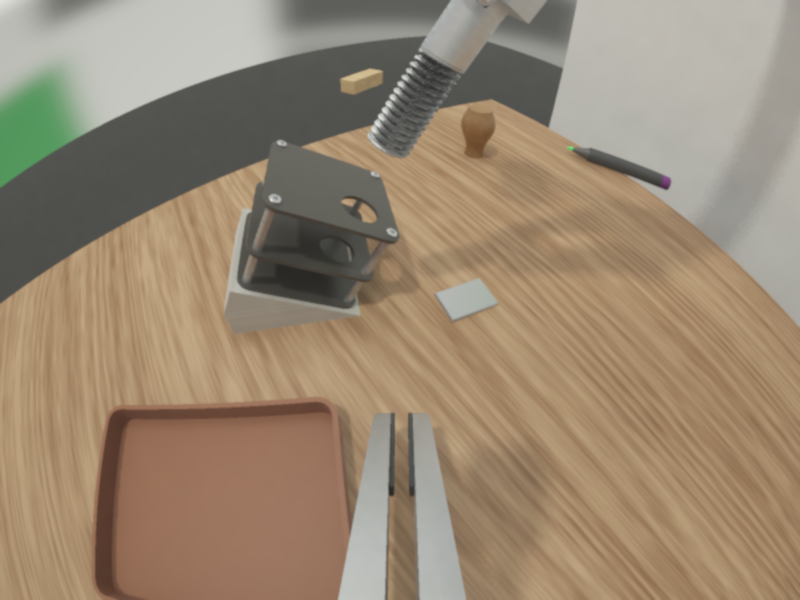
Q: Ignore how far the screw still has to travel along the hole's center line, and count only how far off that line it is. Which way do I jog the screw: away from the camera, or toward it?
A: away
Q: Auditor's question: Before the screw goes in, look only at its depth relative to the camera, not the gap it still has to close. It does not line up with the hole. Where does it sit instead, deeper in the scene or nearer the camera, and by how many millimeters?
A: Nearer the camera, 10.4 mm
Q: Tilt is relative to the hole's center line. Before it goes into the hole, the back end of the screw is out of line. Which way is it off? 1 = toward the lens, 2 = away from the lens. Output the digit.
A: 1
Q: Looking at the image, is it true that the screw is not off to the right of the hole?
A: Yes
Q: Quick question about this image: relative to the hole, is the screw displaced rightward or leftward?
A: It's displaced leftward.
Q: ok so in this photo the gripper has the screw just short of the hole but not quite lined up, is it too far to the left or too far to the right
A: too far to the left
